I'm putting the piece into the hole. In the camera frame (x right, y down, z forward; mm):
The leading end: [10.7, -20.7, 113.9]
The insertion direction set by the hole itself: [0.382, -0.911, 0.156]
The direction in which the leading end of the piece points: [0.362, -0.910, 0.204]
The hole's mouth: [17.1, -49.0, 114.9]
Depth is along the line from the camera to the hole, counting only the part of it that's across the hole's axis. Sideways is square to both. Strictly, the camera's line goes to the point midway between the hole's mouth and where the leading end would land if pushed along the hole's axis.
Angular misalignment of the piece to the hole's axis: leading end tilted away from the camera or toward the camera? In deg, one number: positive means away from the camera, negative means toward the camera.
3
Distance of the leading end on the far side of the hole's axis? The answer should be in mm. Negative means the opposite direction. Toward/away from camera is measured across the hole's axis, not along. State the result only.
3.4
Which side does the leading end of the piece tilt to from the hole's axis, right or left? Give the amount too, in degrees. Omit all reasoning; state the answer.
Left, 1°
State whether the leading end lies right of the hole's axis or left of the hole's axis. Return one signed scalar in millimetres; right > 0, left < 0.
5.1
